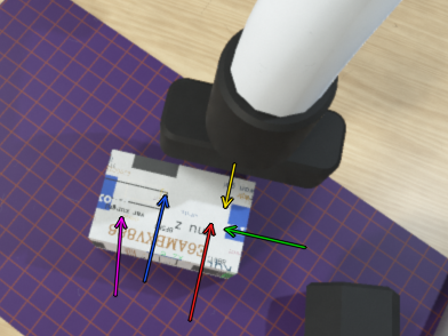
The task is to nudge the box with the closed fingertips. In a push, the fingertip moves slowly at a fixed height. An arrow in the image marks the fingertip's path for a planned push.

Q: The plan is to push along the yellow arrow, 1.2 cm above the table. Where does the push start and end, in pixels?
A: From (234, 163) to (225, 206)

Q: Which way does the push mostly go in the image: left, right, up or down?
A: down

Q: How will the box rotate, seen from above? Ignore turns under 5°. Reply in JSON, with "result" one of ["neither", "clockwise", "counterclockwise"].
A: {"result": "clockwise"}
